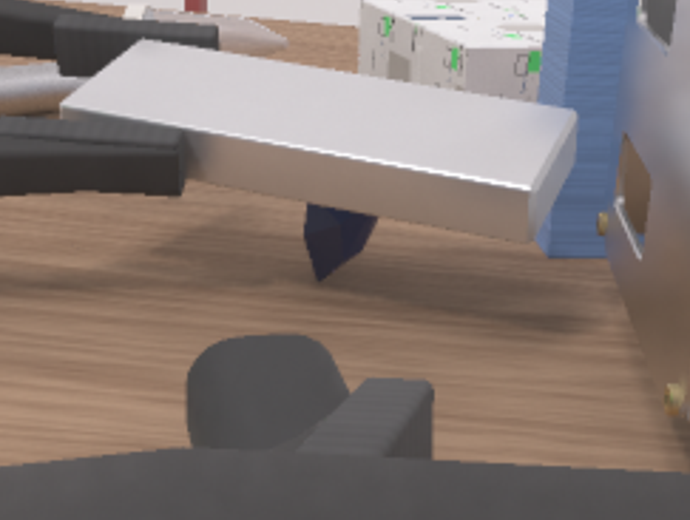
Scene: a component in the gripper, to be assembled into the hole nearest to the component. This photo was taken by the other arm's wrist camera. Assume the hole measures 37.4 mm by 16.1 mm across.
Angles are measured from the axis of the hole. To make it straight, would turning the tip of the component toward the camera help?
No

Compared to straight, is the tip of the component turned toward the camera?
Yes

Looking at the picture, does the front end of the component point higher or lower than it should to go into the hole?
lower

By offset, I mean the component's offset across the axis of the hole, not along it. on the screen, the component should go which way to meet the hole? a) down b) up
a

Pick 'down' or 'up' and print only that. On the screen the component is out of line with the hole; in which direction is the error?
up

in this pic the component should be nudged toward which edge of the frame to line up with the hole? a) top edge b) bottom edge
b
